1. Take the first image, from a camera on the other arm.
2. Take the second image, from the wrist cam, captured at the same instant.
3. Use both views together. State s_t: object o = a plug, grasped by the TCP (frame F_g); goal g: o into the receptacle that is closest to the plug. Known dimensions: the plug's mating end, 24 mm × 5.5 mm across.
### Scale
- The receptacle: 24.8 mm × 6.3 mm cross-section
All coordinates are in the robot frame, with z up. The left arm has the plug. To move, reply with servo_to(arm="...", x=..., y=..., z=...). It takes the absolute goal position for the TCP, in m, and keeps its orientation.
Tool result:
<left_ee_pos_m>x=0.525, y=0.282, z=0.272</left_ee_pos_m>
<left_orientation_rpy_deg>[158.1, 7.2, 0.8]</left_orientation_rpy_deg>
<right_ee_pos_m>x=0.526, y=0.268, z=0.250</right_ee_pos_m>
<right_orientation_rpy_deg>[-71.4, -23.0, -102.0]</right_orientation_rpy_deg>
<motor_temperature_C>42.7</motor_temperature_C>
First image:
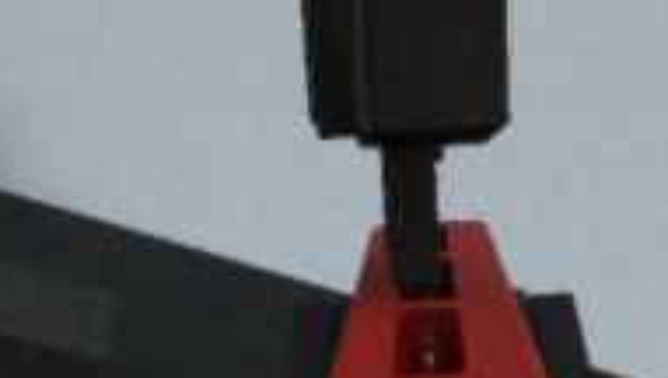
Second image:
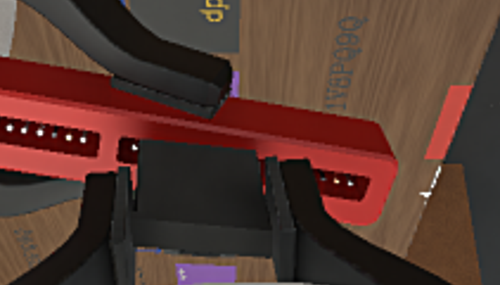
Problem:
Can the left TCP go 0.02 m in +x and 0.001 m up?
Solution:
servo_to(arm="left", x=0.545, y=0.282, z=0.273)
